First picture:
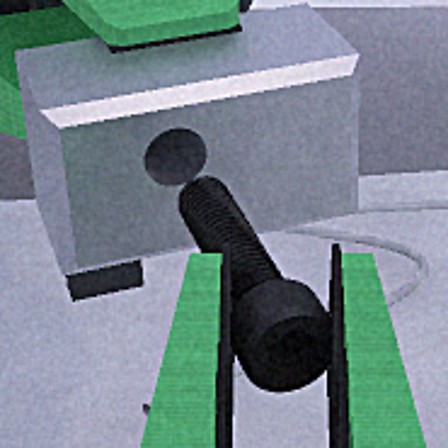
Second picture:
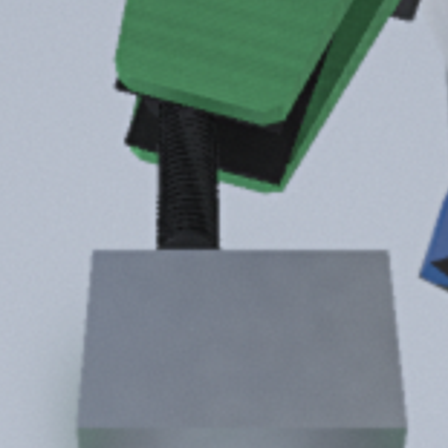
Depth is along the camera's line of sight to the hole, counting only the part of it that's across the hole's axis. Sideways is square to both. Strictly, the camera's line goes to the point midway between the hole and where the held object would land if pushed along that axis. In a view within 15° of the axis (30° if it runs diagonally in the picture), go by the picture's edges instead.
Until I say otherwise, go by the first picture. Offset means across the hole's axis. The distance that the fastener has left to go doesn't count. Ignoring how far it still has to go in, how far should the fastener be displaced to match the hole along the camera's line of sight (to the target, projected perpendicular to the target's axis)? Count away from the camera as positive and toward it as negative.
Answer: +1.3 mm

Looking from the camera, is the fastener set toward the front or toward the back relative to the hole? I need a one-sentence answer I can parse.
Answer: It is set toward the front.

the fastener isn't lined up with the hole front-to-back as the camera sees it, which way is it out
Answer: forward, toward the camera
